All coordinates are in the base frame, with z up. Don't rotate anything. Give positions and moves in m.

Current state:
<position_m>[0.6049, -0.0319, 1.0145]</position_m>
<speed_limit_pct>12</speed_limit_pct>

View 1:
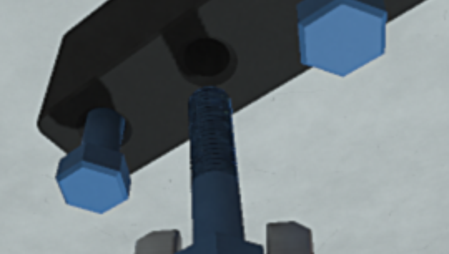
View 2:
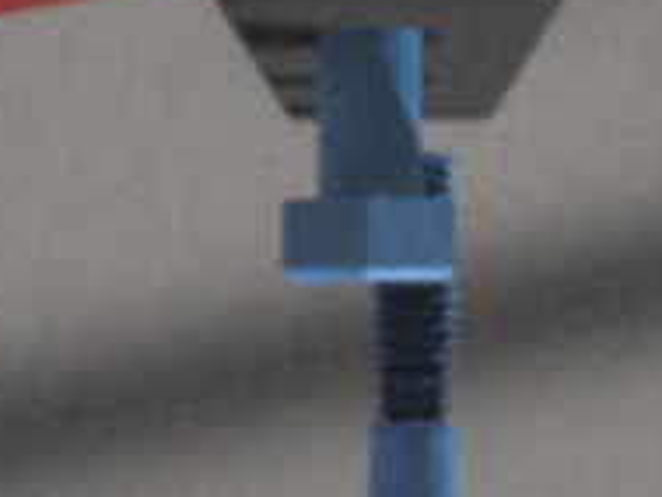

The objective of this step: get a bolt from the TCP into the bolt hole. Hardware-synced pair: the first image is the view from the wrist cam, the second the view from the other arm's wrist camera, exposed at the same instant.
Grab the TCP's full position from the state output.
[0.6049, -0.0319, 1.0145]
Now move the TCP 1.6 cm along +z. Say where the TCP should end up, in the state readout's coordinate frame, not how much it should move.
[0.6049, -0.0319, 1.0305]
